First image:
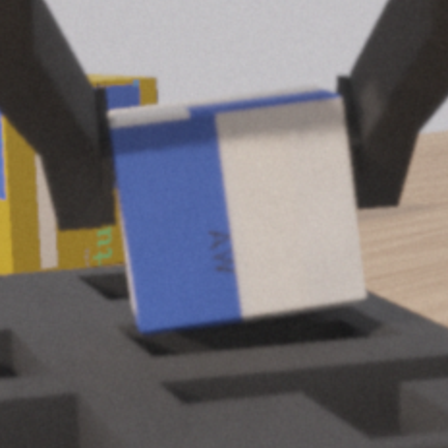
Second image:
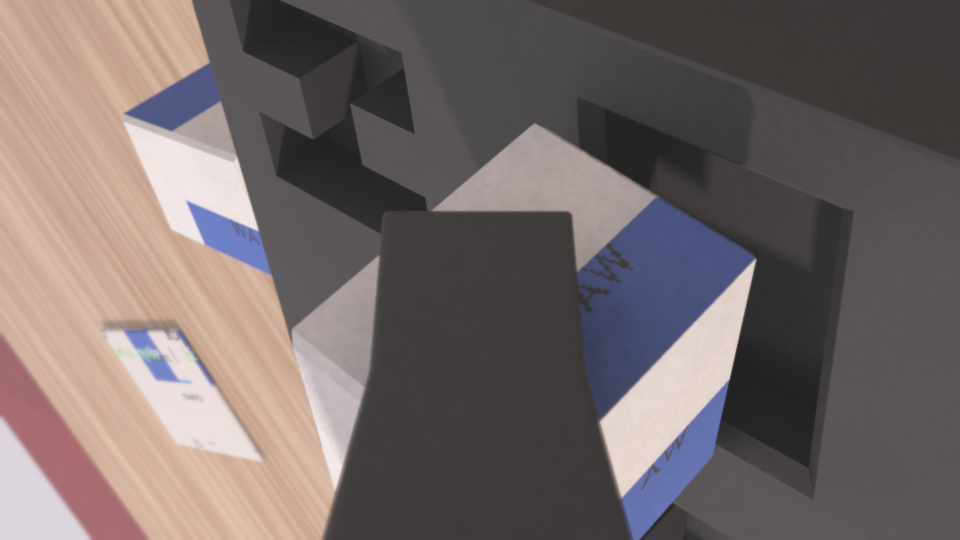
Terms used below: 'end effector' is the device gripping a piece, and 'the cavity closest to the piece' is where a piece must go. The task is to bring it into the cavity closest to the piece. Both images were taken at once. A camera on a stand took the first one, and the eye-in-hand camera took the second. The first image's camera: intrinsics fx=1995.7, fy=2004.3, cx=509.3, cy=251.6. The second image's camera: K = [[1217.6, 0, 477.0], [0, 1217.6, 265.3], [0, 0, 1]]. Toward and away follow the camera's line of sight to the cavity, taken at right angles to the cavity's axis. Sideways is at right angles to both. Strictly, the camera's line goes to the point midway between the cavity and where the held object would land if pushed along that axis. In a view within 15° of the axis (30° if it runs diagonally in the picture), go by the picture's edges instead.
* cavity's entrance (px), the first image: [257, 330]
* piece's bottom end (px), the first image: [247, 307]
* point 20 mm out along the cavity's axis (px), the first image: [252, 209]
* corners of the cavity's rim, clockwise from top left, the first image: [127, 326], [341, 308], [390, 333], [162, 354]
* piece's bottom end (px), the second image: [634, 295]
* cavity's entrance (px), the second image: [699, 306]
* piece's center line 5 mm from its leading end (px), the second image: [605, 324]
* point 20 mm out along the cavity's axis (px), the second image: [581, 422]
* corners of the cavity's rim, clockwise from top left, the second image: [592, 118], [831, 219], [798, 479], [603, 369]
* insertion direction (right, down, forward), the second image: [0.67, -0.55, 0.50]
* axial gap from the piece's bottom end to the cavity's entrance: 3 mm
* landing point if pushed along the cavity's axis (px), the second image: [650, 281]
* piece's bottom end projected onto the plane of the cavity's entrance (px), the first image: [247, 323]

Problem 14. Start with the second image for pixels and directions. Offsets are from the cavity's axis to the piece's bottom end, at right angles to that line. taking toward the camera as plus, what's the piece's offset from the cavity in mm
-3 mm

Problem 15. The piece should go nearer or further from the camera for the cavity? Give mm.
Nearer, 3 mm.

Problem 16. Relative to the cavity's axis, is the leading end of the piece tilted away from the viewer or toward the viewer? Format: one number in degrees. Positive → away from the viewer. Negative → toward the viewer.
-5

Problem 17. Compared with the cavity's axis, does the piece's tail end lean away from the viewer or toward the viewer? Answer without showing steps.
away

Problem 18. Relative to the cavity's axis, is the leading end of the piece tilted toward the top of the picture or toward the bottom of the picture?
up

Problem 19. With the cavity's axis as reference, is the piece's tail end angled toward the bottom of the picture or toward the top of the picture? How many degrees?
down, 2°

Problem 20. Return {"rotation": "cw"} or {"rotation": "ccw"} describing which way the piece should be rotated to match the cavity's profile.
{"rotation": "ccw"}

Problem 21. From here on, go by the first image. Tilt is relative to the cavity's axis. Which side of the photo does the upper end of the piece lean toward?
The left.

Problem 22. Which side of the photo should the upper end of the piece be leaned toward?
The right.
